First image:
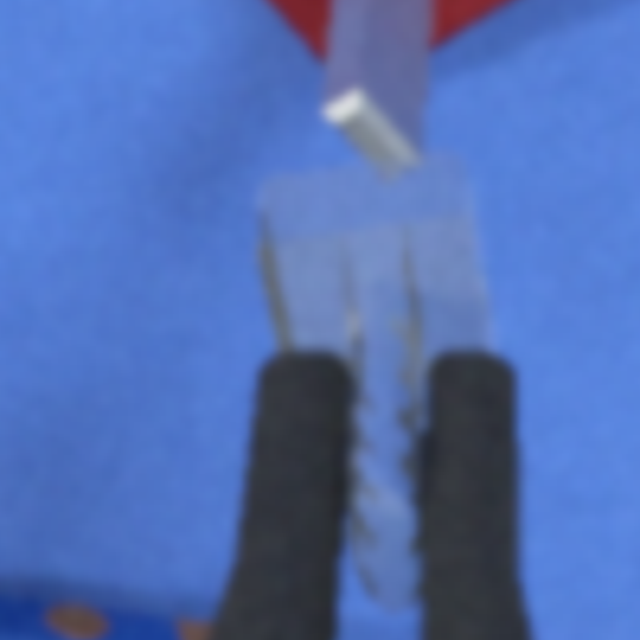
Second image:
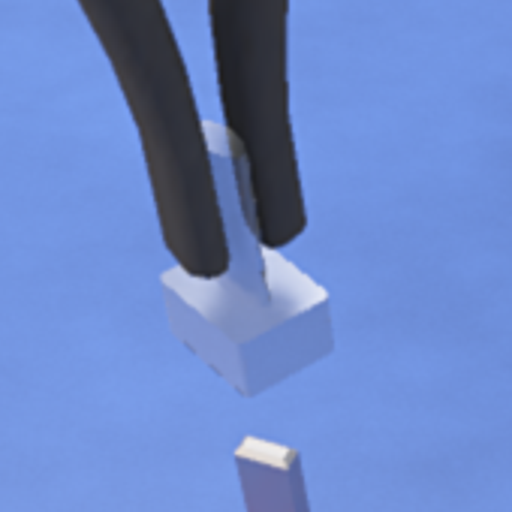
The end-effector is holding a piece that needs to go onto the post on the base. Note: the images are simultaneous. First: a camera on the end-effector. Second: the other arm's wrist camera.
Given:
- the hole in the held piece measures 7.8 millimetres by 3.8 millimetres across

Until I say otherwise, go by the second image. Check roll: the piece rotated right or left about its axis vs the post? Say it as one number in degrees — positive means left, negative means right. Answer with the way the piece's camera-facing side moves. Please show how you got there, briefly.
Across its leading end, its midline runs from (207, 366) to (296, 316)
Matched to the post, that would run from (226, 375) to (277, 307)
So it's rolled about 28° left
Answer: 28
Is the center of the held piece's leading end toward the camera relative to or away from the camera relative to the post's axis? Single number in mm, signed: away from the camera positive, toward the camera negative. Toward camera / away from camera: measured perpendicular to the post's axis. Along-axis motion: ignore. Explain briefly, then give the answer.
The second image: leading end at (252, 341), post at (265, 447)
The first image: leading end at (382, 275), post at (372, 144)
Let g be the gap along the axis, d the offset away from the second image's camera, and s the offset to the right in the second image
s ≈ 1.0 mm
In the second image it looks 12.3 mm out along the axis: 0.68 g + 0.74 d = 12.3
In the first image it looks 8.1 mm out along the axis: 0.53 g - 0.82 d + 0.2 s = 8.1
Solving: g = 16.8 mm, d = 1.2 mm
Answer: 1.2
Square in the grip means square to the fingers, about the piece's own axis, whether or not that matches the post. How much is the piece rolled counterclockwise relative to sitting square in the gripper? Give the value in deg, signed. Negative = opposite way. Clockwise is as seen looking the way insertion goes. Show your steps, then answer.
Across its leading end, its midline runs from (207, 366) to (296, 316)
Square in the fingers, that would run from (203, 362) to (300, 320)
So it's rolled about 8° counterclockwise
Answer: 8
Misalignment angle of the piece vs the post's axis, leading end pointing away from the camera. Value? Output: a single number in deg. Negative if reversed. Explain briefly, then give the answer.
Leading end at (252, 341)
20 mm back along its center line: (228, 202)
If it were straight, that would be at (226, 212)
The difference has a component of 9.8 px away from the camera
At about 6.12 px/mm, that's 9.8 / 6.12 = 1.6 mm
Its tail end leans asin(1.6 / 20) = 5° that way, so its leading end points toward the camera
Answer: -5
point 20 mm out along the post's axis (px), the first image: (358, 318)
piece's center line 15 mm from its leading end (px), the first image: (384, 410)
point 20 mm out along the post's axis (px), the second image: (241, 331)
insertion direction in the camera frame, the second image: [0.15, 0.63, 0.76]
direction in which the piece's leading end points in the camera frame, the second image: [0.14, 0.69, 0.71]
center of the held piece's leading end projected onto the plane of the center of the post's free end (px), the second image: (271, 438)
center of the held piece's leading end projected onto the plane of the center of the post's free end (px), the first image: (392, 132)
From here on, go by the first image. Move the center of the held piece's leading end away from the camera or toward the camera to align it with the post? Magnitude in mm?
away, 1.1 mm
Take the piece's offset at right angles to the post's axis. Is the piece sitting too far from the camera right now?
No
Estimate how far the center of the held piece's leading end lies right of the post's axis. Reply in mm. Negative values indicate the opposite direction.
1.3
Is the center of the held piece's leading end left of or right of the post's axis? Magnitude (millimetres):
right, 1.3 mm
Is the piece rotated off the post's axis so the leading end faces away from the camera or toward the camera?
away
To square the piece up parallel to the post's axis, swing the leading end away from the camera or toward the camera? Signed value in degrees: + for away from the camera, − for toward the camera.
-4
